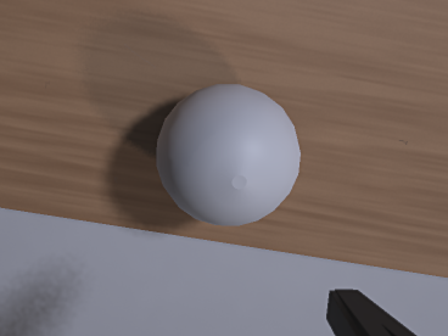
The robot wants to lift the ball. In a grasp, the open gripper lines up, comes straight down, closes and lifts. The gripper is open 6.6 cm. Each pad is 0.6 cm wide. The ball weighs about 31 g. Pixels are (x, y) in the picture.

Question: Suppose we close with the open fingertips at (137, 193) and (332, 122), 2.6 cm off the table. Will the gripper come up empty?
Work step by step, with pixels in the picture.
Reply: Way in: clear.
The fingers overlap it by 2.0 cm from their tips.
Width at the pads: 4.4 cm
Once gripped, the pads press on it about 10° from head-on.
Weight: about 31 g
Center of mass: (226, 154), 0.1 cm horizontally from the middle of where it's gripped
The pads can hold that.
Answer: No.
